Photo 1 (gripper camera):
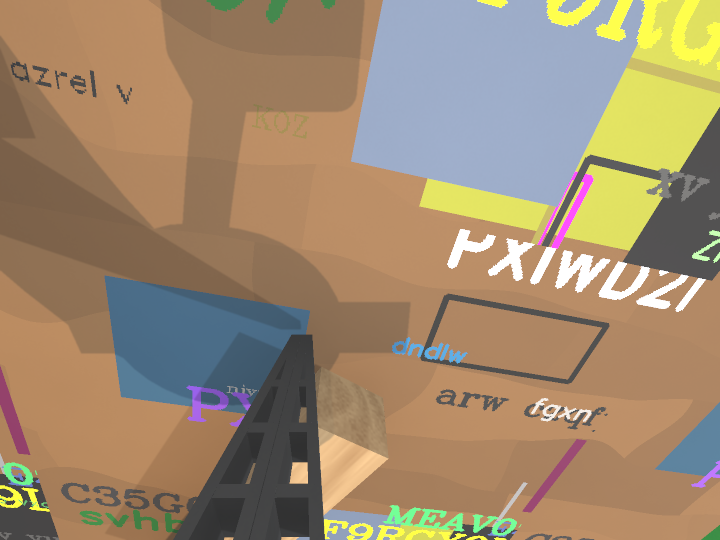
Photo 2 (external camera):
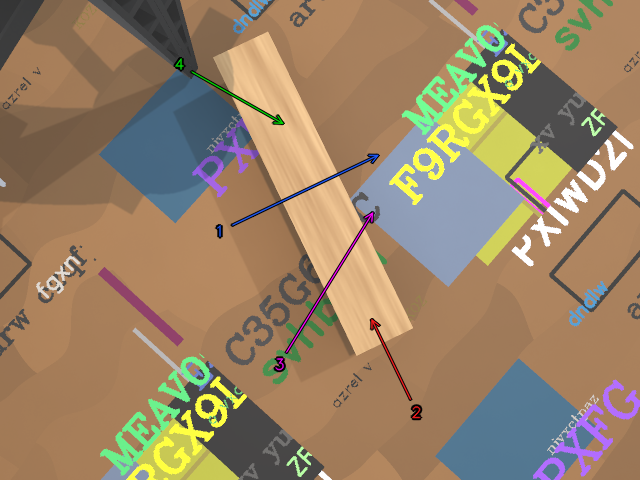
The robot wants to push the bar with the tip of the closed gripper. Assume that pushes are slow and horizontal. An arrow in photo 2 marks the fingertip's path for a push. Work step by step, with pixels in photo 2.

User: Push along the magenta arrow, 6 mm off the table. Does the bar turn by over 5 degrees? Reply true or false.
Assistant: Center of mass: (312, 194)
Path: (286, 352) to (372, 213)
Looking along the push, its line passes 35 mm right of the center of mass.
Pushing on the right turns it counterclockwise.
Answer: true
